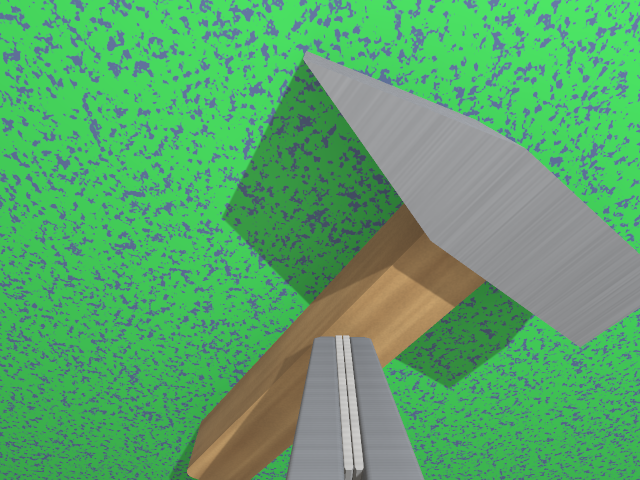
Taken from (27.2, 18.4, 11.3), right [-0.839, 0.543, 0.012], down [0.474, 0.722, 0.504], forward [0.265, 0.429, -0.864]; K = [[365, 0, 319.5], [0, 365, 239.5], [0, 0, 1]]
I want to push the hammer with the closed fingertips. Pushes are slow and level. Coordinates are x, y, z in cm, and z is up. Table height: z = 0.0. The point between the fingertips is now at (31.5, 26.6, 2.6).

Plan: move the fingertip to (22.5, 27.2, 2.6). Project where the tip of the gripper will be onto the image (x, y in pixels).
(634, 228)

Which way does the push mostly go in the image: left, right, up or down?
right

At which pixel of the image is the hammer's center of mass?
(479, 229)

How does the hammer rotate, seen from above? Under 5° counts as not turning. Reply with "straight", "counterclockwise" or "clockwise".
counterclockwise

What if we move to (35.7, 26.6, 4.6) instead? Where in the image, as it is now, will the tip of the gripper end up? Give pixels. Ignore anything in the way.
(231, 444)

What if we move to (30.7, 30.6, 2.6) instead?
(415, 400)
